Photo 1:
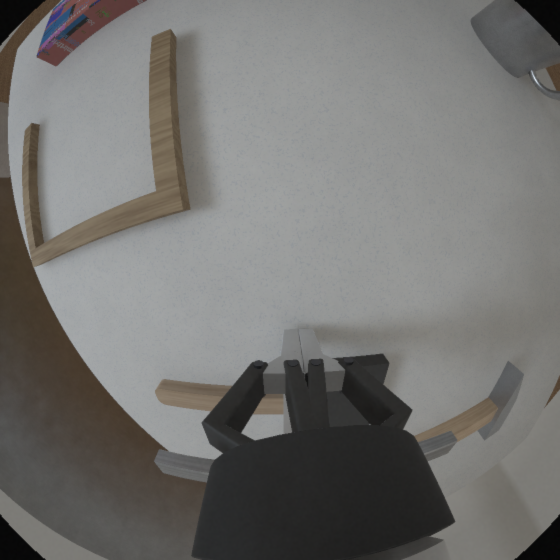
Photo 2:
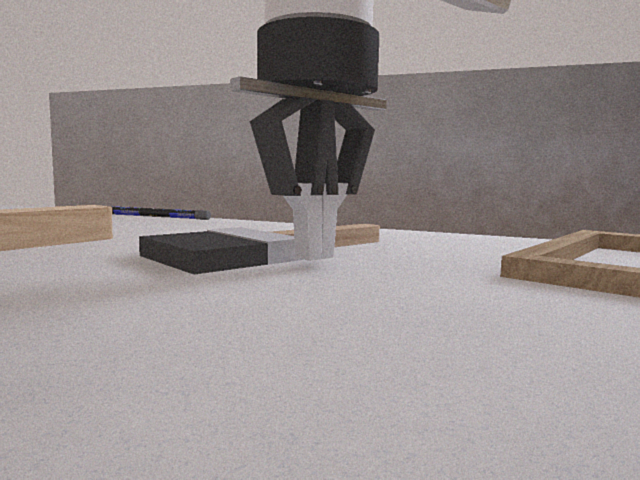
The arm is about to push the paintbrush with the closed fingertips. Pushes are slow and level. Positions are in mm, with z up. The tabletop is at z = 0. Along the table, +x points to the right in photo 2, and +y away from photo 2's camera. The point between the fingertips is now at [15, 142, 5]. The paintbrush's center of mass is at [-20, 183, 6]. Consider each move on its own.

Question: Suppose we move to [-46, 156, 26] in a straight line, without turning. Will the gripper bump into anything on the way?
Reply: Yes

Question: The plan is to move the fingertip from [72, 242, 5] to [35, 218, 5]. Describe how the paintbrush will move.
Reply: It slides along with almost no turn.

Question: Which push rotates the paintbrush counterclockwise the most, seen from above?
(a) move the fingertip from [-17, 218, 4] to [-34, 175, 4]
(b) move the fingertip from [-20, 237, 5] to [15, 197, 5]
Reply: (a)

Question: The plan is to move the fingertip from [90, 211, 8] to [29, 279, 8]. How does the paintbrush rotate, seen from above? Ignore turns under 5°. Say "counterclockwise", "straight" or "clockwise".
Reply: counterclockwise

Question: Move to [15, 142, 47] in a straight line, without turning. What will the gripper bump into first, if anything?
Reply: Nothing

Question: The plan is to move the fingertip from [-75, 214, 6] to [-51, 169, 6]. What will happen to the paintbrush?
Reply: It slides, and turns counterclockwise by about 15° (seen from above).

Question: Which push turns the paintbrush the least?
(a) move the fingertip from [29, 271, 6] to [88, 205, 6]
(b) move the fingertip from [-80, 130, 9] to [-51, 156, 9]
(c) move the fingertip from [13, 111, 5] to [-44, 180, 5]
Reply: (b)

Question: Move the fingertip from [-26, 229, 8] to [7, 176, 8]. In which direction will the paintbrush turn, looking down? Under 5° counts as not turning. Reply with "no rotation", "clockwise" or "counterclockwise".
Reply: clockwise

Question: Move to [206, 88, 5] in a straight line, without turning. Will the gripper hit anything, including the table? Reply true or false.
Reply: true

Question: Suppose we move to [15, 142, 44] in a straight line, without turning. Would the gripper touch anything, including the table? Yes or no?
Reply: No
